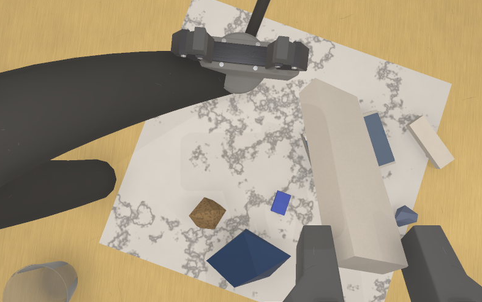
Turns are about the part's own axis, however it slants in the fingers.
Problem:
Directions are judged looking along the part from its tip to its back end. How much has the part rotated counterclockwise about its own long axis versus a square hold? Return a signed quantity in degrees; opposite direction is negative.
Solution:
30
